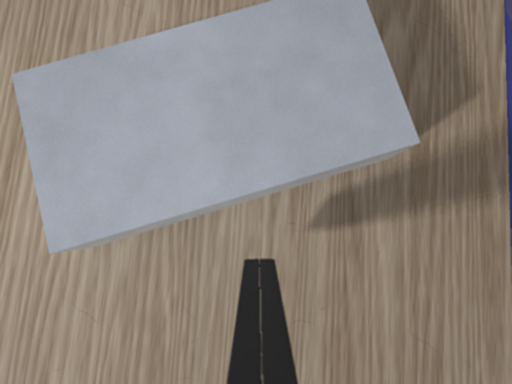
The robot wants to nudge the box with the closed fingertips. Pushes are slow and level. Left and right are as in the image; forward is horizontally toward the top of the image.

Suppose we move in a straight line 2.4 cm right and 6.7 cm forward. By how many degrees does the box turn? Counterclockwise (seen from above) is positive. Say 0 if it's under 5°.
19
